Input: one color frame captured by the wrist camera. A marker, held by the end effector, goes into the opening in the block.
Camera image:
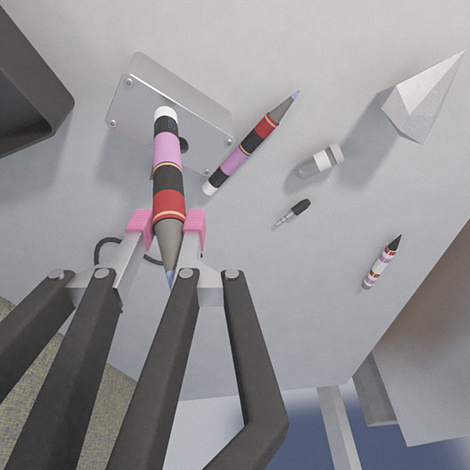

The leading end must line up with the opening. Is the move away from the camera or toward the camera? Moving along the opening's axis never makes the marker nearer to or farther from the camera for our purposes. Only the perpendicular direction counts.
Away

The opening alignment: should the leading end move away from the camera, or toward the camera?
Away

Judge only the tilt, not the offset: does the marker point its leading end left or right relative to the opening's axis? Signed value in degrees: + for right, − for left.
-6

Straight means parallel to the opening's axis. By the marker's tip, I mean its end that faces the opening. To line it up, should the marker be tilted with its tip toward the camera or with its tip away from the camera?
Tilt it 2° with its tip toward the camera.
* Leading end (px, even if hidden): (165, 116)
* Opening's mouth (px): (178, 146)
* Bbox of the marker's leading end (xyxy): [155, 107, 175, 125]
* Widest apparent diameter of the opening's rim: 20 px
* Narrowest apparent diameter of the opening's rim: 17 px
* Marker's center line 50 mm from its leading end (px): (167, 157)
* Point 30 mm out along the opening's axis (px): (176, 168)
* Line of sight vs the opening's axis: 32°
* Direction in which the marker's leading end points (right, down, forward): [-0.18, -0.74, 0.65]
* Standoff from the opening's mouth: 16.4 mm
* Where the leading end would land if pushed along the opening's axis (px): (167, 106)
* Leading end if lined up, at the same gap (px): (177, 158)
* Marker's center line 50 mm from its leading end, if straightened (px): (157, 158)
